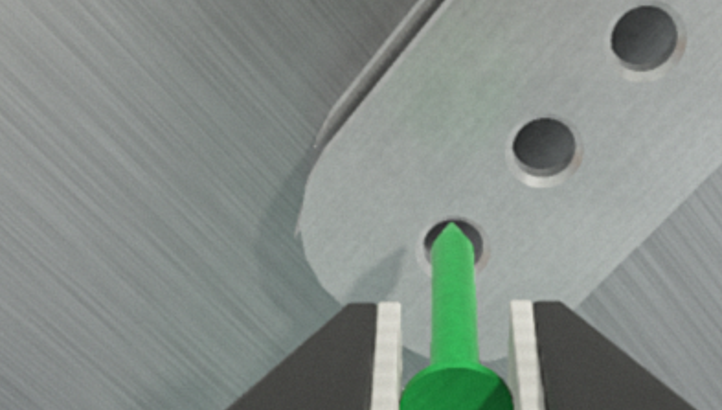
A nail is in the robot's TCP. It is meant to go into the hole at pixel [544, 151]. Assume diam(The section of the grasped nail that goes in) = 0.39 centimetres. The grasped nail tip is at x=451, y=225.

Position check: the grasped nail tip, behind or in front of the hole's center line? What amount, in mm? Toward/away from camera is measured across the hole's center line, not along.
2.3 mm behind

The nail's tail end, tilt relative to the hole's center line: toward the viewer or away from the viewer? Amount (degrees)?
2° toward

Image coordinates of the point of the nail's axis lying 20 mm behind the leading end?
x=454, y=327

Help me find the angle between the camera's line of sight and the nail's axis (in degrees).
24

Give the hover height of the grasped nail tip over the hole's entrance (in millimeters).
9.7

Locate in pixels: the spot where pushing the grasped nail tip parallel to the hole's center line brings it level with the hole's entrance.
x=450, y=182

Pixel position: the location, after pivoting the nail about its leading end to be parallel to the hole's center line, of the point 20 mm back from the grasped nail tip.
x=454, y=335

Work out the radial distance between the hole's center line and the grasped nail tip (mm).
10.1
